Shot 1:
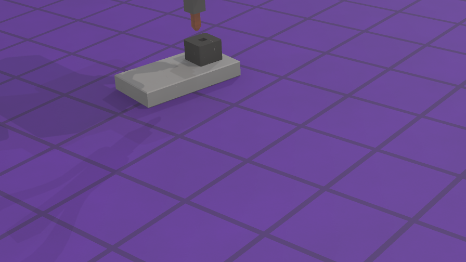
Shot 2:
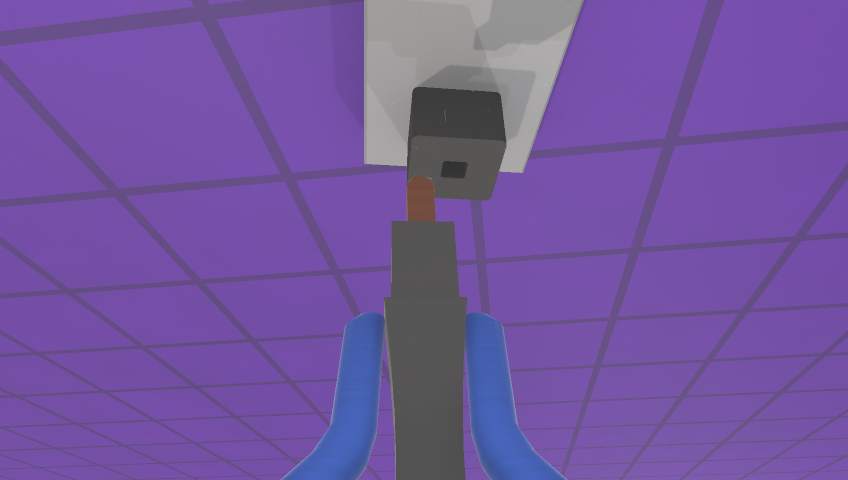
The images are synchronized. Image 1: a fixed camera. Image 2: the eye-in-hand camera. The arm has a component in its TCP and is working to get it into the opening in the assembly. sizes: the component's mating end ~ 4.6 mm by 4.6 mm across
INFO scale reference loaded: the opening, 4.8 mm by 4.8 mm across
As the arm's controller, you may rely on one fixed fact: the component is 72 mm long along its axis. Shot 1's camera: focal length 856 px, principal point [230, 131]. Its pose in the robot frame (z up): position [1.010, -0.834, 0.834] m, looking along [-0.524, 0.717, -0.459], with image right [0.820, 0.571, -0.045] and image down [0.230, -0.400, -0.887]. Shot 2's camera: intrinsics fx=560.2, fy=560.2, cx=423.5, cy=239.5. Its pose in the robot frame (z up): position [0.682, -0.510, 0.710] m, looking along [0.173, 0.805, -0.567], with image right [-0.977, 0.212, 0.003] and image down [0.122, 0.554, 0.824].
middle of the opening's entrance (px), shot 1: [202, 39]
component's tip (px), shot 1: [196, 30]
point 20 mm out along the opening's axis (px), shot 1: [200, 9]
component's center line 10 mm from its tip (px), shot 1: [195, 14]
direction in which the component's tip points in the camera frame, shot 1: [0.06, 0.90, 0.44]
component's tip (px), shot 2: [419, 179]
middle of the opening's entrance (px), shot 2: [454, 170]
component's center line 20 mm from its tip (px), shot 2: [422, 278]
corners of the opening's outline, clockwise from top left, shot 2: [443, 161], [467, 162], [464, 178], [440, 177]
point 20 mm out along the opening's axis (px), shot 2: [457, 254]
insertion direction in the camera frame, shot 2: [0.00, -0.82, 0.57]
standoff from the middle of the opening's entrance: 11 mm
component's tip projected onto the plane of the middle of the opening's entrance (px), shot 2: [419, 134]
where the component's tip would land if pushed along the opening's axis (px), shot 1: [197, 46]
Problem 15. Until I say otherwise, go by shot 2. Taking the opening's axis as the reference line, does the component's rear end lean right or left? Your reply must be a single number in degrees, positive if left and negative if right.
-1
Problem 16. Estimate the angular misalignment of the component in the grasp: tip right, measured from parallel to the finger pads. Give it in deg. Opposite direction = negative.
-2
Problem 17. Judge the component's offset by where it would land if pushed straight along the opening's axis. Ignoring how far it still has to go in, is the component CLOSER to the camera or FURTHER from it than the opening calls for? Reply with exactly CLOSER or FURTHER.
CLOSER
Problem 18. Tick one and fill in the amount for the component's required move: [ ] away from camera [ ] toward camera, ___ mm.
Away from camera, 10 mm
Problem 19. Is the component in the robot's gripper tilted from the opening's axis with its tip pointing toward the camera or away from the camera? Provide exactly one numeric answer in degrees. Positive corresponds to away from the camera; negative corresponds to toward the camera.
0
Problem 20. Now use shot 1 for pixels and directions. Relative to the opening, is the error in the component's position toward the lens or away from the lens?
Toward the lens
